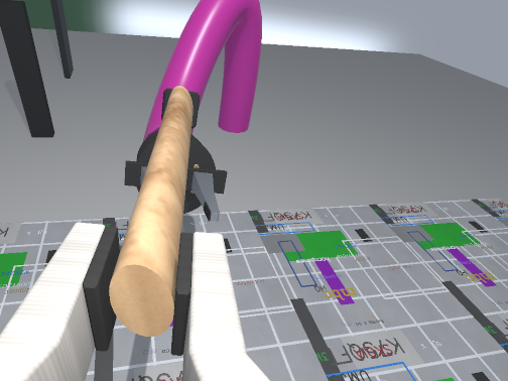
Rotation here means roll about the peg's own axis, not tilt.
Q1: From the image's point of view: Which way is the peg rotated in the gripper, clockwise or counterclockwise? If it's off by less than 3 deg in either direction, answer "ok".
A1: Counterclockwise
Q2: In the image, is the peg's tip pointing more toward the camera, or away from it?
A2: Away
